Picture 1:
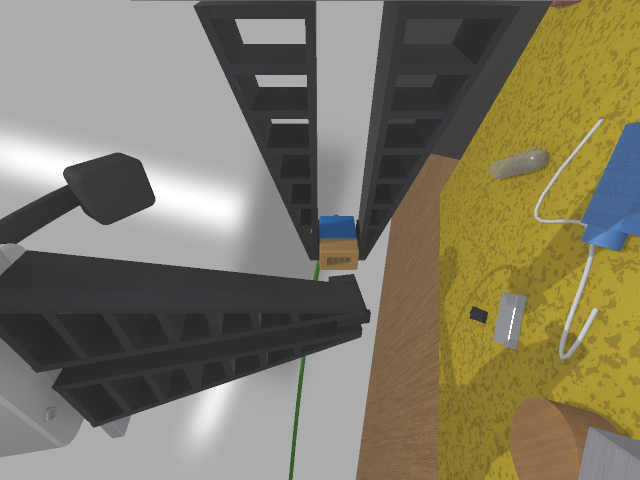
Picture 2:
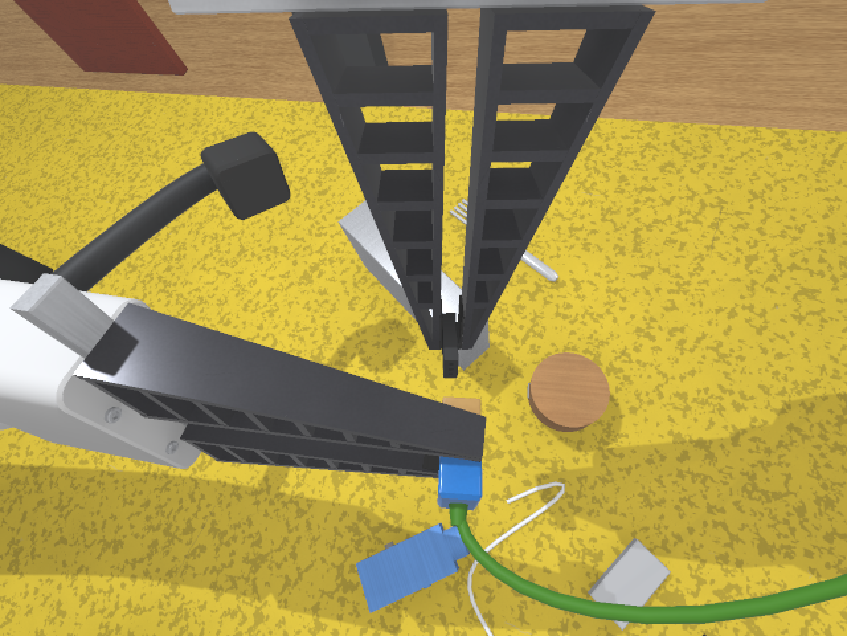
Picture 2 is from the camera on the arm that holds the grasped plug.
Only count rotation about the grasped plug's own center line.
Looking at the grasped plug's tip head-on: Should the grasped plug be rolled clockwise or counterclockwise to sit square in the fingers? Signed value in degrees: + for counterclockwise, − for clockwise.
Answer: 0.0

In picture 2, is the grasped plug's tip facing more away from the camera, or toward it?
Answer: toward

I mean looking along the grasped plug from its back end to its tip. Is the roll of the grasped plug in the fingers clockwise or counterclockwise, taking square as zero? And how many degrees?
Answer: 0.0°
